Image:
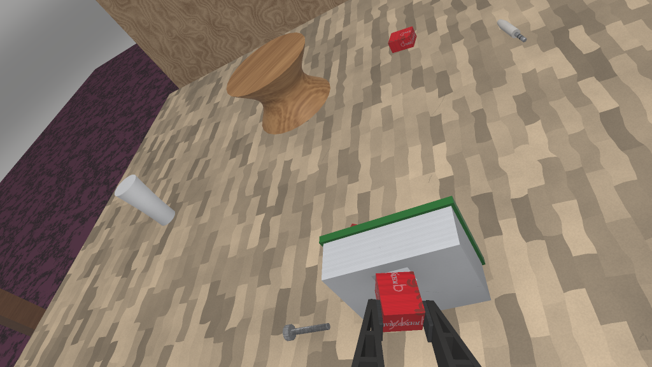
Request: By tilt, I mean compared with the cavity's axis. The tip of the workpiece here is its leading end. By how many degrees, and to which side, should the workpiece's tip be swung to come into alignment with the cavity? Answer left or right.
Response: 7 degrees, right
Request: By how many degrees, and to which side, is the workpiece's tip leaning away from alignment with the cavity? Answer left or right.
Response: 7 degrees, left
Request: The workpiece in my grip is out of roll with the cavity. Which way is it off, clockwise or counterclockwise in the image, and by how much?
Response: Clockwise, by 28°.
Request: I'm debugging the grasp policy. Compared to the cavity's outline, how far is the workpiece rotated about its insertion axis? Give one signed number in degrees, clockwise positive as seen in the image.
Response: 28°
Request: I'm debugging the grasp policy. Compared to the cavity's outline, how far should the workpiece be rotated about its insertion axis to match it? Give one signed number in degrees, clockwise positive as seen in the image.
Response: -28°
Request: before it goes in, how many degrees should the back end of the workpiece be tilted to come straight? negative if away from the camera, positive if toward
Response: -10°
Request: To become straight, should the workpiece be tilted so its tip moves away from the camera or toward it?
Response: It should be tilted so its tip moves toward the camera.
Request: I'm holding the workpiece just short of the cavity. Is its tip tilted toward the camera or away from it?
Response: Away from the camera.
